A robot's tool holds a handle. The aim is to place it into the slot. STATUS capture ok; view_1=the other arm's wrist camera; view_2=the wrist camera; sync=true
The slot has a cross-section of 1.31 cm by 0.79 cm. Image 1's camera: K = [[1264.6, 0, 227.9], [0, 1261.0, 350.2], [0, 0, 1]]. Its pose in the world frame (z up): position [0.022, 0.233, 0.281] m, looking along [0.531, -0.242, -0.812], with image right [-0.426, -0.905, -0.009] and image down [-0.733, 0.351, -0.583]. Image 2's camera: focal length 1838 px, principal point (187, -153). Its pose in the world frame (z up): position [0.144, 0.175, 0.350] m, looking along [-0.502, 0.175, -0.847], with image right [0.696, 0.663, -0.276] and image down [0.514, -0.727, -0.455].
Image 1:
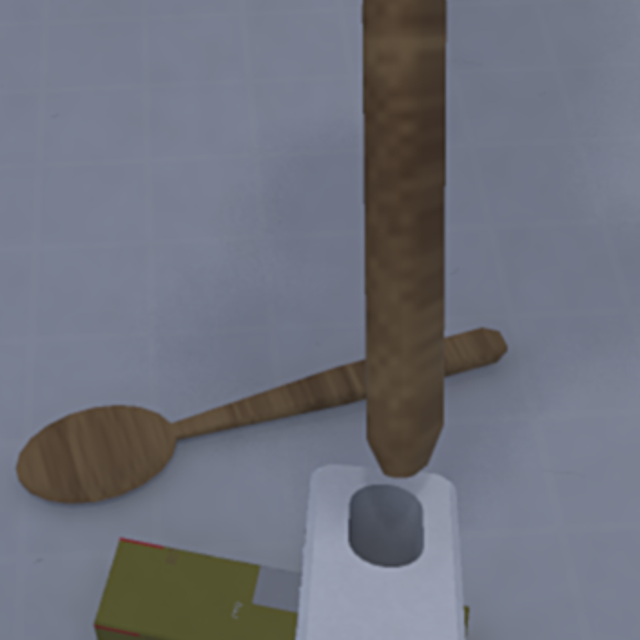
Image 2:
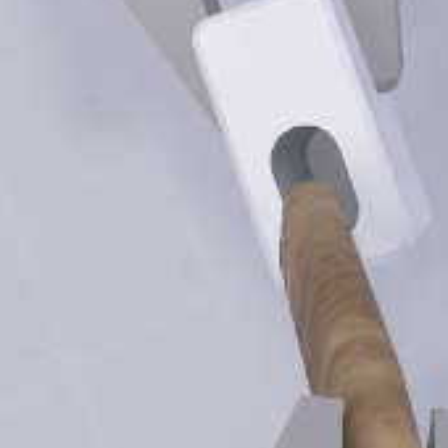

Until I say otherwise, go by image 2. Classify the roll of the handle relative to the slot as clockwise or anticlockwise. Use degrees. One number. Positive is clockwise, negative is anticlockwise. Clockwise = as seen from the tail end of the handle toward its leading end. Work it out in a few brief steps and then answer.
Across its leading end, its midline runs from (288, 219) to (322, 221)
Matched to the slot, that would run from (289, 226) to (321, 214)
So it's rolled about 24° clockwise
Answer: 24
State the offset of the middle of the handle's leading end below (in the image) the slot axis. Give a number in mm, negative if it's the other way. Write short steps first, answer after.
Leading end at (305, 220), slot at (314, 184)
Gap along the axis ≈ 5.4 mm
Pushed straight in, it lands at (311, 217)
Its miss has a component of 32.4 px toward the bottom of the picture
Scale that way ≈ 9.44 px/mm
Offset = 32.4 / 9.44 = 3.4 mm
Answer: 3.4
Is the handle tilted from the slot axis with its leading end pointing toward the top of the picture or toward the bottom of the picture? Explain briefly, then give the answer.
Leading end at (305, 220)
50 mm back along its center line: (369, 433)
If it were straight, that would be at (232, 256)
The difference has a component of 178.8 px toward the bottom of the picture
At about 13.16 px/mm, that's 178.8 / 13.16 = 13.6 mm
Its tail end leans asin(13.6 / 50) = 16° that way, so its leading end points toward the top of the picture
Answer: up
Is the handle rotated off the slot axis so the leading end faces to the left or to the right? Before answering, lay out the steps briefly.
Leading end at (305, 220)
50 mm back along its center line: (369, 433)
If it were straight, that would be at (232, 256)
The difference has a component of 131.7 px to the right
At about 12.74 px/mm, that's 131.7 / 12.74 = 10.3 mm
Its tail end leans asin(10.3 / 50) = 12° that way, so its leading end points to the left
Answer: left
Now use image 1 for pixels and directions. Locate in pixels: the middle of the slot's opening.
(386, 524)
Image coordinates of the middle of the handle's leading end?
(405, 467)
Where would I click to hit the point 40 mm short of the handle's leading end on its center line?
(405, 78)
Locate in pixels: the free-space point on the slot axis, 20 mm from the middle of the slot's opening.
(407, 368)
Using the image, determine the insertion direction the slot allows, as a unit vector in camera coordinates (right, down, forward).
[-0.03, 0.83, 0.56]
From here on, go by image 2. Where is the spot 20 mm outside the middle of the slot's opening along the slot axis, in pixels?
(291, 192)
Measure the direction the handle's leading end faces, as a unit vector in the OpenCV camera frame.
[-0.04, -0.13, 0.99]
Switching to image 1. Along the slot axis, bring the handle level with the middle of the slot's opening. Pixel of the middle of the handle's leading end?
(400, 506)
